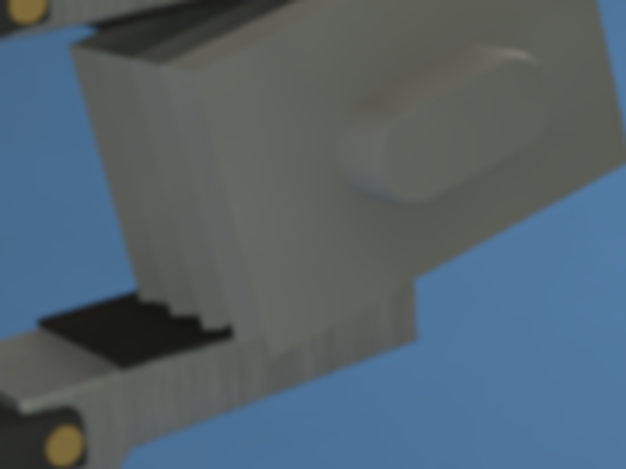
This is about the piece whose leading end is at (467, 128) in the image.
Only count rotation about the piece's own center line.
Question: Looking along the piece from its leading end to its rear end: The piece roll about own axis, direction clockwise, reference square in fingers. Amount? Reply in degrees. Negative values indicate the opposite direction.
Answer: -11

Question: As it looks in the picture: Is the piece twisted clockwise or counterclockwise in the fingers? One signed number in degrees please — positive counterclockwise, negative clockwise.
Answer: 11

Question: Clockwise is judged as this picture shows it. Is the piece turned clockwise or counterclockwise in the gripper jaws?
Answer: Counterclockwise
